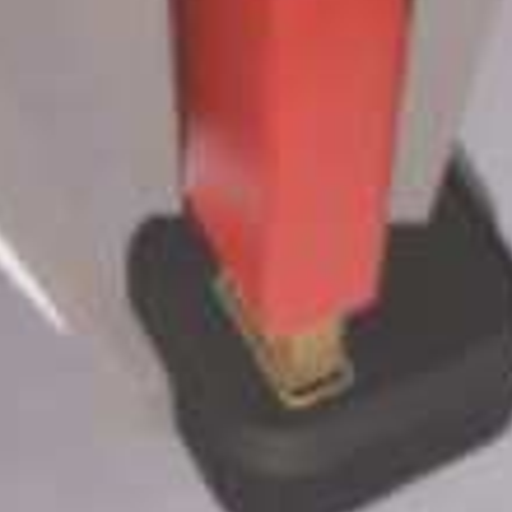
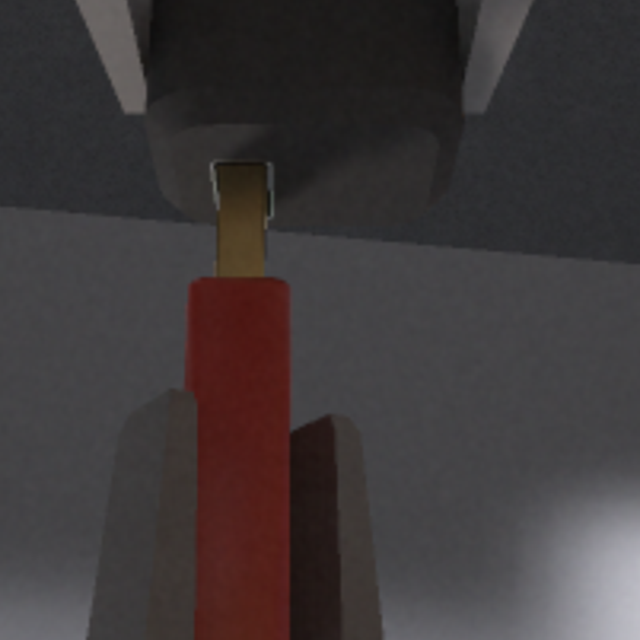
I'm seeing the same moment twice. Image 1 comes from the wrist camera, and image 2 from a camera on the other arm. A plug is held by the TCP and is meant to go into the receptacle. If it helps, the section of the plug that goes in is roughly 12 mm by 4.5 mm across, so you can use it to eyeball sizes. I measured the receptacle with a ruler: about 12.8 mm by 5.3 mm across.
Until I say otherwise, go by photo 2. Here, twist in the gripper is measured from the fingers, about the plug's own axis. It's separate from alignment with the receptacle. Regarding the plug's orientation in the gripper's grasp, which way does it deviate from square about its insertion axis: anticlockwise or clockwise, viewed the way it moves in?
Anticlockwise
